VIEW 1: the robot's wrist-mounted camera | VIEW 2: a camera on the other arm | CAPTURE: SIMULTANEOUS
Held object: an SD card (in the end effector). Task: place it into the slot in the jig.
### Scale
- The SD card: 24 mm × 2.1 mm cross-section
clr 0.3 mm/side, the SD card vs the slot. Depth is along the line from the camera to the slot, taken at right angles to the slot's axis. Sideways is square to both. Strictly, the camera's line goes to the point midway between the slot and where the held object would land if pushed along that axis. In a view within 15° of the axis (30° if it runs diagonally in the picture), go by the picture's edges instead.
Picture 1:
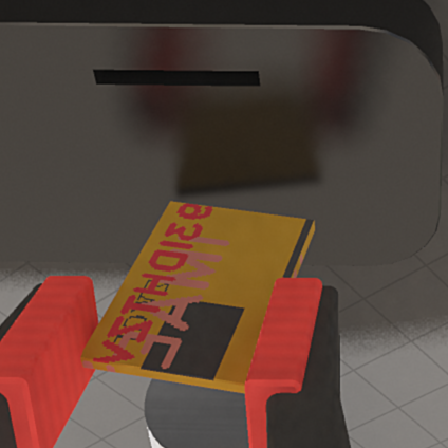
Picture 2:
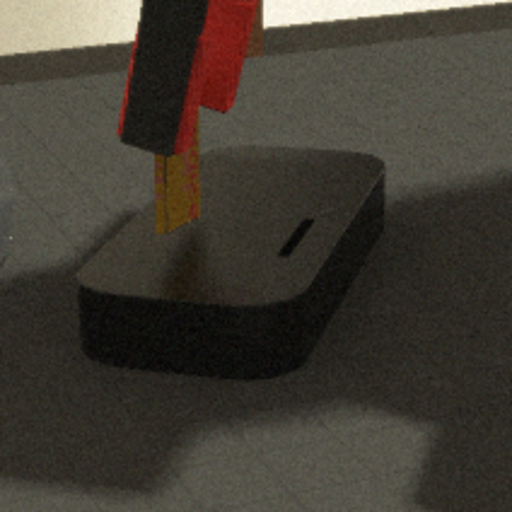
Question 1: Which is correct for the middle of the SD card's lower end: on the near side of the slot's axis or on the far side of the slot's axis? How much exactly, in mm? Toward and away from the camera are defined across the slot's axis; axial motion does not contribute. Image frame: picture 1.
far side, 19.4 mm
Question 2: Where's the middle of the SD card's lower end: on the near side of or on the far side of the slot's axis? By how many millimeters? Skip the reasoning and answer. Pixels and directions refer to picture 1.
far side, 19.4 mm
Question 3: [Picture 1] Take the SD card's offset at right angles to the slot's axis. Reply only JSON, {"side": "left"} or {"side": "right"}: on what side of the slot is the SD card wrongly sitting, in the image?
{"side": "right"}
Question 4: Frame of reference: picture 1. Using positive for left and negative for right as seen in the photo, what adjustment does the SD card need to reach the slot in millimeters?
+15.7 mm
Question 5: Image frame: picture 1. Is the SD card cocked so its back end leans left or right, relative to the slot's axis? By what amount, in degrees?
left, 9°
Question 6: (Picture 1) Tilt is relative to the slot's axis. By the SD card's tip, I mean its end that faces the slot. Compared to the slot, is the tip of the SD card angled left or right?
Right.
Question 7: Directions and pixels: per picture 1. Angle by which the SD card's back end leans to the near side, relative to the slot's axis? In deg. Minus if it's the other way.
-6
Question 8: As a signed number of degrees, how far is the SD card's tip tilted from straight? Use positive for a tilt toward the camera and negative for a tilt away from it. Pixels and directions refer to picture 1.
+6°
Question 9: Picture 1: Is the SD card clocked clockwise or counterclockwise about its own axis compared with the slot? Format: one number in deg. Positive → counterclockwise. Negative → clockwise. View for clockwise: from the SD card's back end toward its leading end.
0
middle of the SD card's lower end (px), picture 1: (242, 214)
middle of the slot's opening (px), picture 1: (176, 77)
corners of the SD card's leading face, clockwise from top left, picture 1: (170, 200), (314, 219), (315, 228), (173, 209)
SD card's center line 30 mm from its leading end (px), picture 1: (169, 364)
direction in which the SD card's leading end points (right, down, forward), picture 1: [0.19, -0.61, 0.77]
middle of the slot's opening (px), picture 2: (296, 237)
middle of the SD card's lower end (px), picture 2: (178, 225)
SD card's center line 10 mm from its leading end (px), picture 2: (178, 177)
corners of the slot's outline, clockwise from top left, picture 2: (304, 218), (316, 219), (288, 257), (275, 256)
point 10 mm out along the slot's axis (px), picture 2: (296, 191)
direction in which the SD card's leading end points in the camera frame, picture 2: [0.01, 0.96, 0.29]
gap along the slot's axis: 3.5 mm
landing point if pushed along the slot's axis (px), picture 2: (179, 240)
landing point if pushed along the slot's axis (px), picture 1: (246, 200)
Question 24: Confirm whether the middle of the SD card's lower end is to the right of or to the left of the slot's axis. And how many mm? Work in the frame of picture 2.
left, 24.9 mm
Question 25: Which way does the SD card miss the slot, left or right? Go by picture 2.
left
